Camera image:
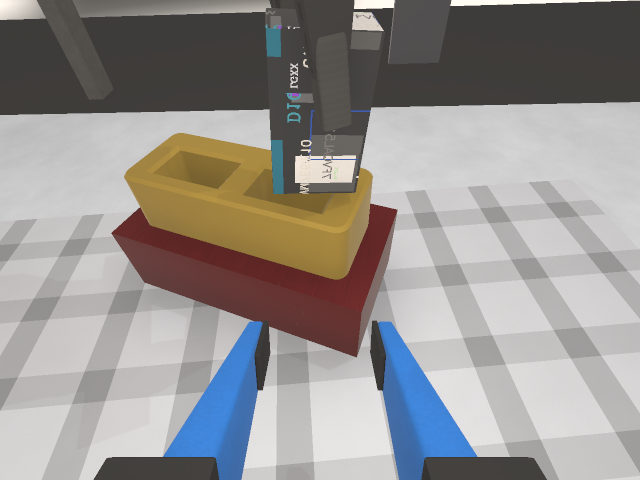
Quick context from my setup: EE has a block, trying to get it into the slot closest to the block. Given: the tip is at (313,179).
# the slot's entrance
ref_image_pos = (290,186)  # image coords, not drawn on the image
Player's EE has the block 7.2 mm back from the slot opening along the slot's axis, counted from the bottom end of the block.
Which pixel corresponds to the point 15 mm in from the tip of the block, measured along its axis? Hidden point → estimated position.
(314,152)

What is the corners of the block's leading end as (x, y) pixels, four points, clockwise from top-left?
(272,167), (348,166), (355,193), (273,194)

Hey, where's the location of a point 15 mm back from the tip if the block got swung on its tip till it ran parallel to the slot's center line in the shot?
(311,152)

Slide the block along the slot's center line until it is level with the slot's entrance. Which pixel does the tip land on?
(313,191)

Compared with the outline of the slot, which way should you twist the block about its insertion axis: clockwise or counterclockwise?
Twist it clockwise.

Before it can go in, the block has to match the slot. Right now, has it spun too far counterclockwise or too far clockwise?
counterclockwise

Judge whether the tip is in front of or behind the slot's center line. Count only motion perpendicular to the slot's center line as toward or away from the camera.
in front

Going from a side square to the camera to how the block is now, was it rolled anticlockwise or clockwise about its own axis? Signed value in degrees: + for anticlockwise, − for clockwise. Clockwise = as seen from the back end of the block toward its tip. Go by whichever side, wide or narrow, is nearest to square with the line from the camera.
7

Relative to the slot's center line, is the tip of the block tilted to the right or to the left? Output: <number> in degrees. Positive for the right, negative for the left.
-5

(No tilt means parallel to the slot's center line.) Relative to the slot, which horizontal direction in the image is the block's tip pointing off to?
Left

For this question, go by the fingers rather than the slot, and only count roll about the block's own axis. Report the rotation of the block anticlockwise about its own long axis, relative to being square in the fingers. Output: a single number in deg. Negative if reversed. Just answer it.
-14

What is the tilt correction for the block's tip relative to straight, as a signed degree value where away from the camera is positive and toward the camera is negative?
-2°

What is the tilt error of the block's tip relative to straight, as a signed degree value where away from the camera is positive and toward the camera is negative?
+2°

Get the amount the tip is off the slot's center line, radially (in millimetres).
13
